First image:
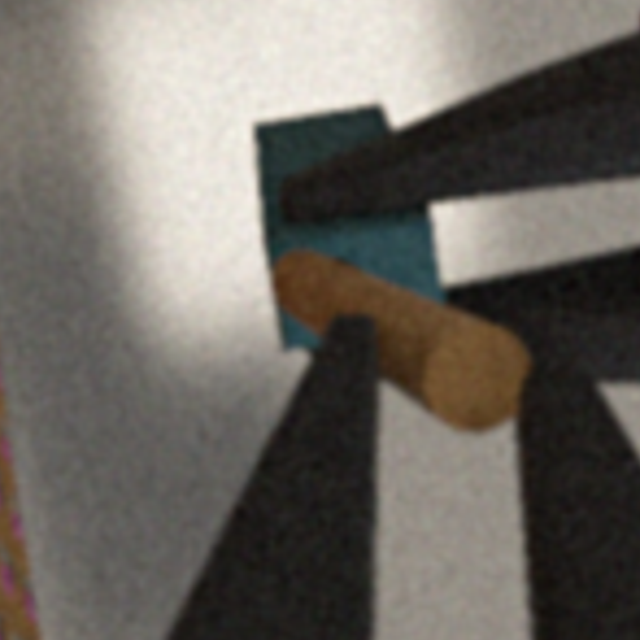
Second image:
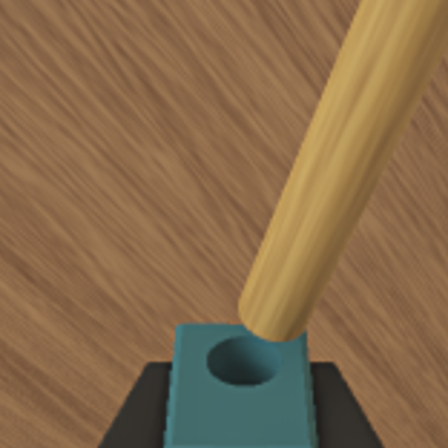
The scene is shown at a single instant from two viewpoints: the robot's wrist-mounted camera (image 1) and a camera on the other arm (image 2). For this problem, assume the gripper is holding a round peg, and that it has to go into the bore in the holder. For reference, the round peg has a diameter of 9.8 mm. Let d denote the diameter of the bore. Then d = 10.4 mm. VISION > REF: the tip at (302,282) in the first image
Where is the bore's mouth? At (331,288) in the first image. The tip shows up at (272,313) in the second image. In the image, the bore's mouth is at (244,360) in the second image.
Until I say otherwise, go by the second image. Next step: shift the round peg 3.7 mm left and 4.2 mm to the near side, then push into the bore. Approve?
Not yet. Tilt the round peg's rear end 15° left and 11° to the far side, pivoting on its tip. Then make that move, and guide it straight in.
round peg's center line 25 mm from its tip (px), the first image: (343,305)
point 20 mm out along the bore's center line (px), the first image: (343,347)
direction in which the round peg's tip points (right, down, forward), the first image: [-0.33, -0.06, 0.94]
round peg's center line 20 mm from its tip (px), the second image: (320,207)
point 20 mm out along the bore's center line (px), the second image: (244,236)
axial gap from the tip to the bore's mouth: 4.9 mm
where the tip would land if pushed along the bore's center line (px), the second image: (271,341)
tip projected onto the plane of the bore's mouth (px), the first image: (300,269)

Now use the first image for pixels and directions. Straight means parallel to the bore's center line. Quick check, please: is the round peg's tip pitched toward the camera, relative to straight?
No
